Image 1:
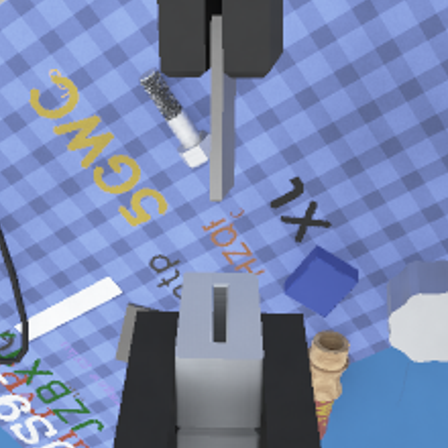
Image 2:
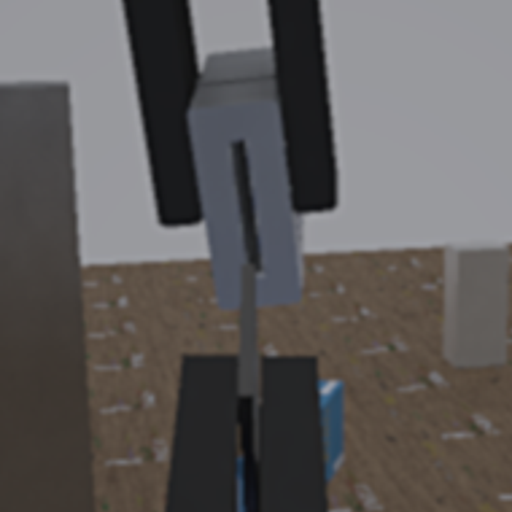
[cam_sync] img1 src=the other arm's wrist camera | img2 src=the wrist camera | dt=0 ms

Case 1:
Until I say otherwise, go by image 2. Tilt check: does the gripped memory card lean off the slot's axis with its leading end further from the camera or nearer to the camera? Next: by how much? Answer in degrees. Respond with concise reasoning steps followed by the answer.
Leading end at (250, 323)
30 mm back along its center line: (248, 449)
If it were straight, that would be at (241, 416)
The difference has a component of 33.6 px further from the camera
At about 5.99 px/mm, that's 33.6 / 5.99 = 5.6 mm
Its back end leans asin(5.6 / 30) = 11° that way, so its leading end points nearer to the camera
So: 11° nearer
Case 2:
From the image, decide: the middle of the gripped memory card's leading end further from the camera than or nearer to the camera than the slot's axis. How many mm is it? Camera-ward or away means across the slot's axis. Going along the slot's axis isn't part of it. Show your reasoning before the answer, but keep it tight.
Image 2: leading end at (250, 323), slot at (247, 209)
Image 1: leading end at (222, 193), slot at (220, 311)
Let g be the gap along the axis, d the offset away from image 2's camera, and s the offset to the right in image 2
s ≈ 2.9 mm
In image 2 it looks 18.3 mm out along the axis: 0.36 g + 0.93 d - 0.02 s = 18.3
In image 1 it looks 22.7 mm out along the axis: 0.9 g + 0.42 d + 0.1 s = 22.7
Solving: g = 19.1 mm, d = 12.3 mm
So: 12.3 mm further
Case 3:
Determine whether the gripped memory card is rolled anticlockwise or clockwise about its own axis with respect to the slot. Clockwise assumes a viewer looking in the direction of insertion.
clockwise
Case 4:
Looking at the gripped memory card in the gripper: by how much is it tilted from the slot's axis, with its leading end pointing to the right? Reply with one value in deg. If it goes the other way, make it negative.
-3
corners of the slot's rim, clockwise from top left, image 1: (214, 284), (226, 285), (226, 341), (212, 341)
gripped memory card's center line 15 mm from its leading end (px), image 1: (223, 113)
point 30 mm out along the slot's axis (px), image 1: (222, 156)
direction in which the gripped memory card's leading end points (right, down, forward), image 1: [-0.01, 0.97, 0.24]
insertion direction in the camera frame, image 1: [-0.02, 0.90, 0.43]
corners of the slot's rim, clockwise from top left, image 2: (229, 142), (244, 140), (263, 273), (249, 275)
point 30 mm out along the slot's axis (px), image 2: (237, 281)
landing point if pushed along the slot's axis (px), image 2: (255, 276)
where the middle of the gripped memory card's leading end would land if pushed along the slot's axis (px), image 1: (221, 284)
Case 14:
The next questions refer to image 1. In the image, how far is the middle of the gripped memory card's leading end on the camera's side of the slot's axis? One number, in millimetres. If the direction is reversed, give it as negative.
-12.6
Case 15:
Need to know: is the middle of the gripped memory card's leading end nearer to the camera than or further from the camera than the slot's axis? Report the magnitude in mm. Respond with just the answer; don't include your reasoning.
12.6 mm further
